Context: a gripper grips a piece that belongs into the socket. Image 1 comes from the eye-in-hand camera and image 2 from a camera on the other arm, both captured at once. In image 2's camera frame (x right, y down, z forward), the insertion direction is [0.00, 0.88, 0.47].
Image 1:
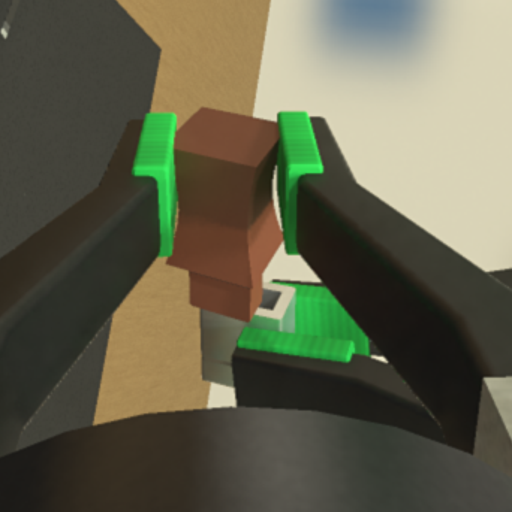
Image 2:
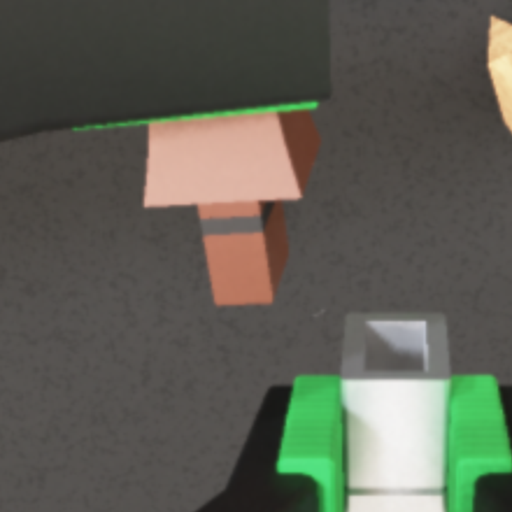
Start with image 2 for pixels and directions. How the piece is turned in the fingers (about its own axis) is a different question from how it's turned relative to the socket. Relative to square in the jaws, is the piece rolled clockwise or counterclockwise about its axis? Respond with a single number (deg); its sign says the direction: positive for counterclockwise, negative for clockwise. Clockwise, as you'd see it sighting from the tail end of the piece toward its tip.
-24
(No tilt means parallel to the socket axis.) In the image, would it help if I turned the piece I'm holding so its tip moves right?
No
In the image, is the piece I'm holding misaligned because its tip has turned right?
Yes
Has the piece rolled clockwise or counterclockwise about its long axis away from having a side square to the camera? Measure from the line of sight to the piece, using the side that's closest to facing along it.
Clockwise
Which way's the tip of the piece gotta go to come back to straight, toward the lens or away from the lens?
Toward
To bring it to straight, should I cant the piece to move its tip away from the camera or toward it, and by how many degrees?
Tip toward the camera, 3°
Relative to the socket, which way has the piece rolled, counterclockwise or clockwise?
Clockwise
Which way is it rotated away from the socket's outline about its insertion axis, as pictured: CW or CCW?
CW
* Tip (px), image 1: (225, 304)
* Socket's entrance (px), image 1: (248, 295)
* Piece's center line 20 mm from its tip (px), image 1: (226, 229)
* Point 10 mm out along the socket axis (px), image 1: (247, 259)
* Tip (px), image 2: (254, 280)
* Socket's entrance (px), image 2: (395, 344)
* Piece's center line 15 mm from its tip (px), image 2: (236, 166)
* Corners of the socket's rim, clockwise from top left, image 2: (365, 321), (425, 321), (427, 370), (363, 370)
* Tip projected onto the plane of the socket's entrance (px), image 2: (257, 347)
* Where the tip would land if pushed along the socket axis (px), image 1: (226, 340)
